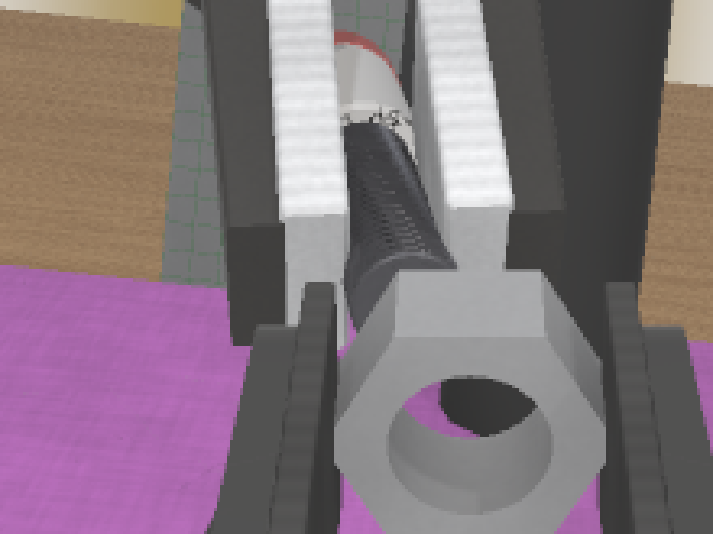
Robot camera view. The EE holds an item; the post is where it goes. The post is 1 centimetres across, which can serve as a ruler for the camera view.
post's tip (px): (410, 308)
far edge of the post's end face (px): (428, 358)
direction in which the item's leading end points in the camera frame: [0.00, -0.41, 0.91]
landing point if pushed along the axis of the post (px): (413, 223)
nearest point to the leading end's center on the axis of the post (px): (465, 473)
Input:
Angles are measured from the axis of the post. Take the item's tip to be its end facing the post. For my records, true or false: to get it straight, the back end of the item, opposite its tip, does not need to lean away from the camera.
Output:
True
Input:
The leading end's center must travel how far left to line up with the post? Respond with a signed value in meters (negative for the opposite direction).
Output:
0.003
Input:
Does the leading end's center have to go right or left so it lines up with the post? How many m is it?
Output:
left, 0.003 m
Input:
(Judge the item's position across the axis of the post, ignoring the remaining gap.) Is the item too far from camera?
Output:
No
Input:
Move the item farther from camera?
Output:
Yes
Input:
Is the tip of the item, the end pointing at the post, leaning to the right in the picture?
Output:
Yes
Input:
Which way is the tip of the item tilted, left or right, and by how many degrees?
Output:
Right, 11 degrees
